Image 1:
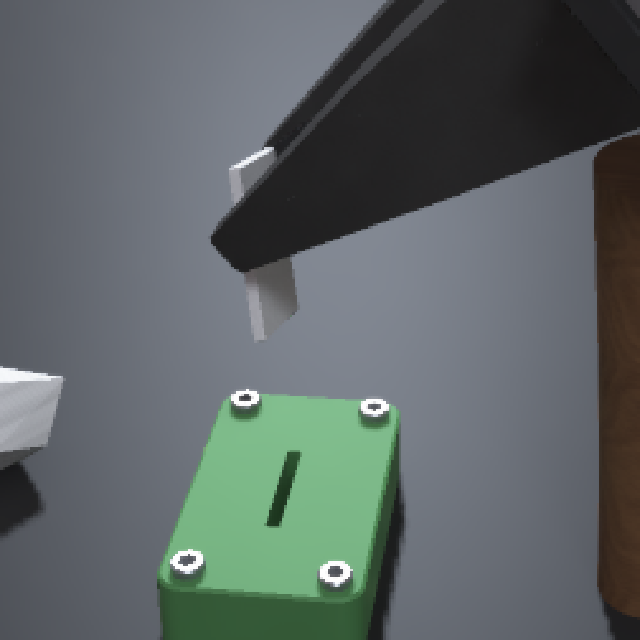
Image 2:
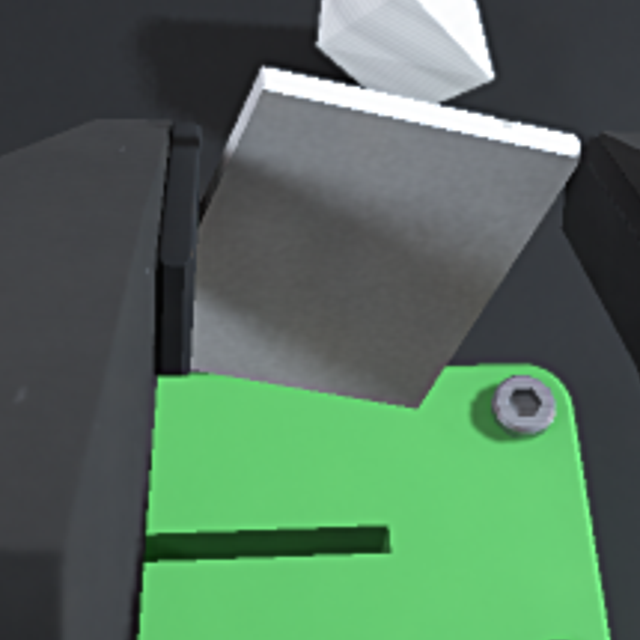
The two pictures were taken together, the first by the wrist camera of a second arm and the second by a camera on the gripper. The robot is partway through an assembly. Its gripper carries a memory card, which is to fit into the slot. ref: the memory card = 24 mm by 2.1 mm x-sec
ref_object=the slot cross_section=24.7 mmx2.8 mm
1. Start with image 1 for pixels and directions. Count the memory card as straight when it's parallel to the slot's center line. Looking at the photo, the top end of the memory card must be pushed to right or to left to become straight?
right
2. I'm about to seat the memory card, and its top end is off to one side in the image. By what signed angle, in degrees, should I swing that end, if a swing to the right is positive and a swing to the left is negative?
7°
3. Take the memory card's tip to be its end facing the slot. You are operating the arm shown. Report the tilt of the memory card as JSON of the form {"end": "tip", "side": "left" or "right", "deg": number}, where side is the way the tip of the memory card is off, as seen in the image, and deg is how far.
{"end": "tip", "side": "right", "deg": 7}
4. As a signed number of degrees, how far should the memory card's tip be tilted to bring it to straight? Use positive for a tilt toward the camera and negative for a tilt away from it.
-19°
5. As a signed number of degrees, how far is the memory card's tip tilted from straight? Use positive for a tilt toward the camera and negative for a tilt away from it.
+19°
